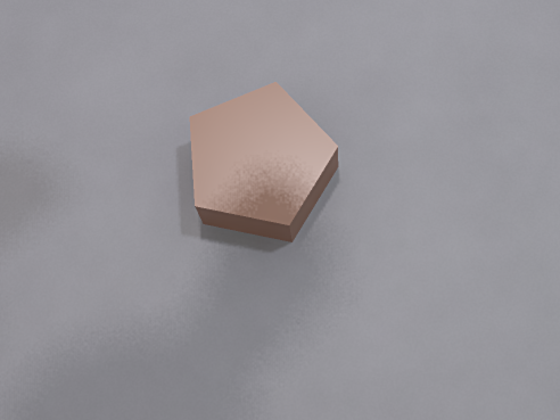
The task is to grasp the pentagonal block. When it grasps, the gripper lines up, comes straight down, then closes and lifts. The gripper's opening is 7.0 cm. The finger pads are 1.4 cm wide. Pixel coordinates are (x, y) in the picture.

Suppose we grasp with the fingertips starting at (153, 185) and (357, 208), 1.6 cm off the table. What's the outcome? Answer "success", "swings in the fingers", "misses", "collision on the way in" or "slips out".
success
